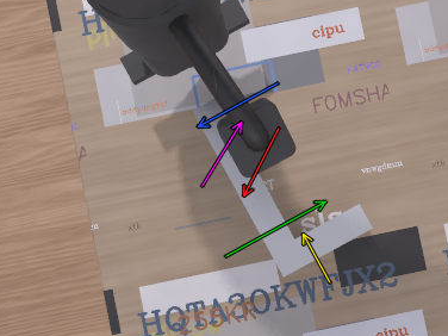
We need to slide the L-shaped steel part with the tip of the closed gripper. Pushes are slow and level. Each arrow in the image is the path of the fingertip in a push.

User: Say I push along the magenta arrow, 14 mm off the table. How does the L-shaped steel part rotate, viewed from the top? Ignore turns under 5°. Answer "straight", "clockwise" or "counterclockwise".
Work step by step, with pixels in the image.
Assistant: The push goes from [202, 186] to [241, 122].
In the image, it goes mostly up.
The center of mass is at [274, 201].
The push's line passes left of the center of mass.
Pushing up, left of the center of mass, turns it clockwise.
Answer: clockwise
